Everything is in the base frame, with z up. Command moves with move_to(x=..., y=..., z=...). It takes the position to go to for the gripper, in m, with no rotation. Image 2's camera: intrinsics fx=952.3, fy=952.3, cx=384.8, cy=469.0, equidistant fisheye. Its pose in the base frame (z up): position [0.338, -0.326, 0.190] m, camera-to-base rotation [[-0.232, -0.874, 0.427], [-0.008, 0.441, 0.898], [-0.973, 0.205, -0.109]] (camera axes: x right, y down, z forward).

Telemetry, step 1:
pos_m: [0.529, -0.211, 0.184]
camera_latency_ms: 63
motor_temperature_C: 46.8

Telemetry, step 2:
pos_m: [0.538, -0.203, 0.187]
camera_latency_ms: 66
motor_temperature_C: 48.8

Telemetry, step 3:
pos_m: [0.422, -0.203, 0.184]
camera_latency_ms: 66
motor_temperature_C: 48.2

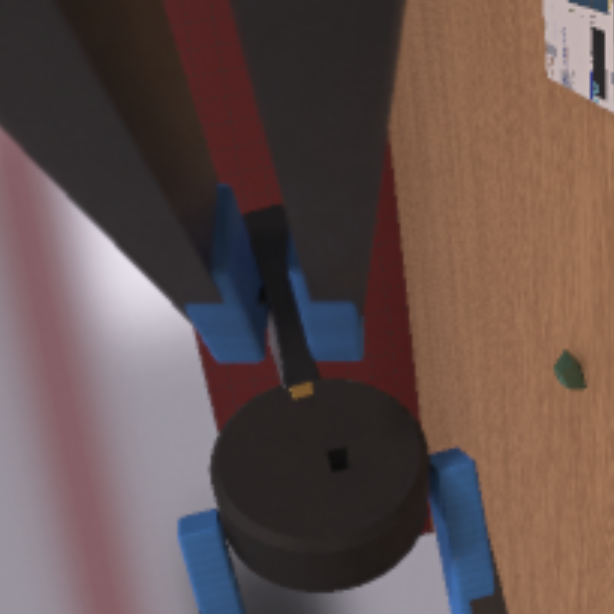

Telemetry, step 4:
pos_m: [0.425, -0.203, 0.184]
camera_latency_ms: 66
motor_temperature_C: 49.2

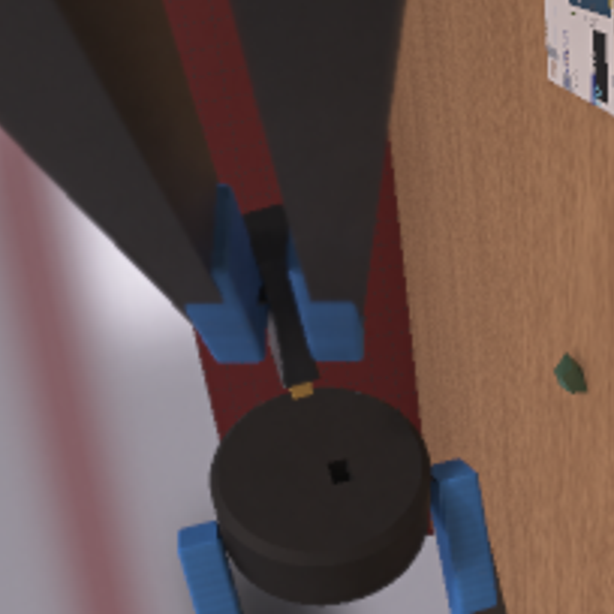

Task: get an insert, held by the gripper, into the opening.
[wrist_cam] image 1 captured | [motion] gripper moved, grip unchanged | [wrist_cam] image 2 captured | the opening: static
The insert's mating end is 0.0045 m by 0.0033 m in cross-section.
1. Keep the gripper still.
move_to(x=0.425, y=-0.203, z=0.184)
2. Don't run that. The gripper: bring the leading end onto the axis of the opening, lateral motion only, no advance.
move_to(x=0.421, y=-0.204, z=0.179)
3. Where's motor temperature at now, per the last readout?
49.2 C
